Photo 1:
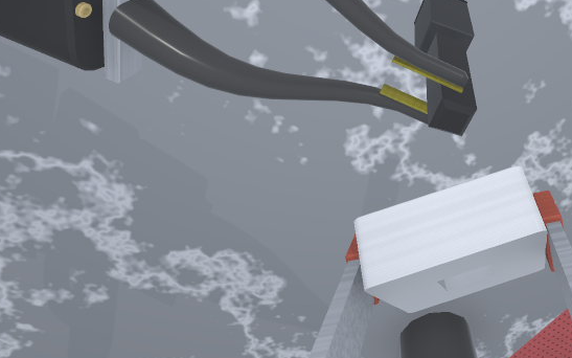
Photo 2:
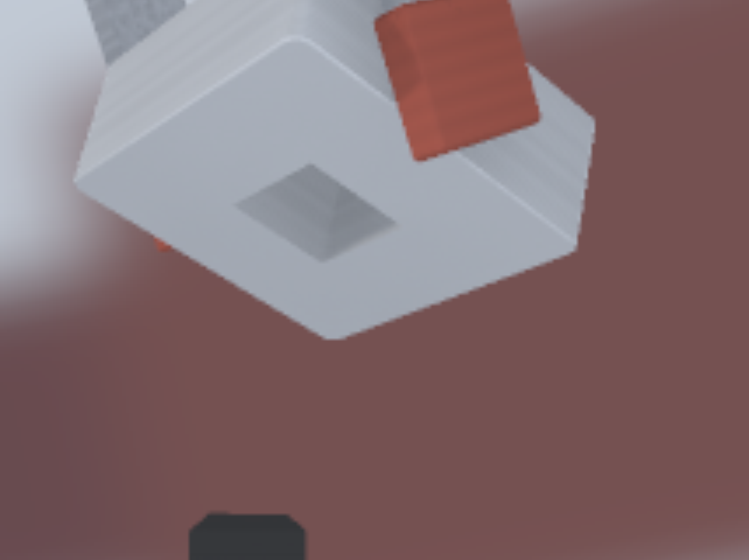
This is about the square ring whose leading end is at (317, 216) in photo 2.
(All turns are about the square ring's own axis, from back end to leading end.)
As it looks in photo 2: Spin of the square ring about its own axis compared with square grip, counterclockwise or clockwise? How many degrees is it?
0°
